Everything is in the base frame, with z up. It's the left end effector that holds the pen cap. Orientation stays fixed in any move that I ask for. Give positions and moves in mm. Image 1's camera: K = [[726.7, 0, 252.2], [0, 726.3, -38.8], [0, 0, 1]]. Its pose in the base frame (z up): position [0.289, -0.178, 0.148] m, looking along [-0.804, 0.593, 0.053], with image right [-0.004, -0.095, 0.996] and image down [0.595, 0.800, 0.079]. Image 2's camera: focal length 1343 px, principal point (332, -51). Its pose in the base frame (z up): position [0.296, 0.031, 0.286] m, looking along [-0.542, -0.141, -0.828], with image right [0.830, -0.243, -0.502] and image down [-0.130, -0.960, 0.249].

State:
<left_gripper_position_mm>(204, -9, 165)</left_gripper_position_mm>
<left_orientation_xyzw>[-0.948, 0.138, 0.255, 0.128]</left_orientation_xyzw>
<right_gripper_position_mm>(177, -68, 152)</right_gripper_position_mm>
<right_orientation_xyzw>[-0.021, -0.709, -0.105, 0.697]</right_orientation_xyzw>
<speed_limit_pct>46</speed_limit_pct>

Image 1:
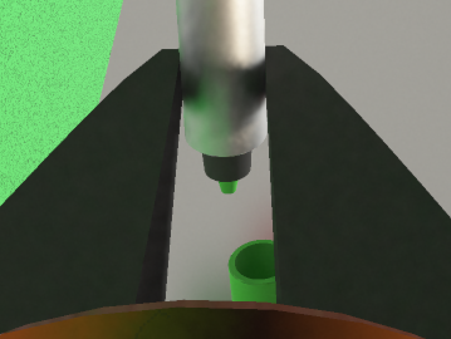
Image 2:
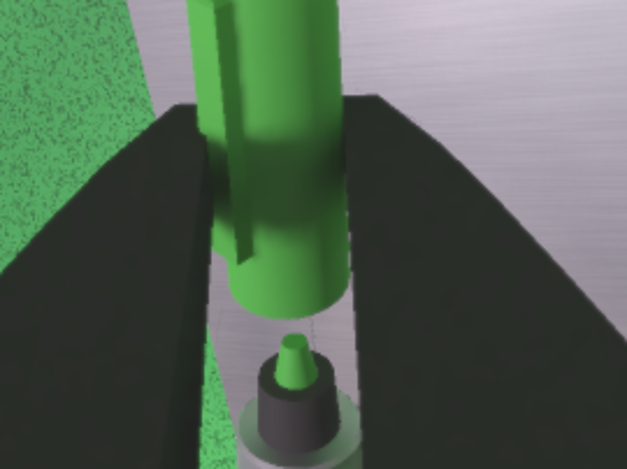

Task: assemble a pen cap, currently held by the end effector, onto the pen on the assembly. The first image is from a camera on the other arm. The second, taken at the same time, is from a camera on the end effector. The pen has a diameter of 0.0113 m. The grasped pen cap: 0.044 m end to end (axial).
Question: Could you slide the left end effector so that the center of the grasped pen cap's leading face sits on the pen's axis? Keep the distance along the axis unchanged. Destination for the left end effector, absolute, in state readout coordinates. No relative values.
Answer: (200, -7, 158)
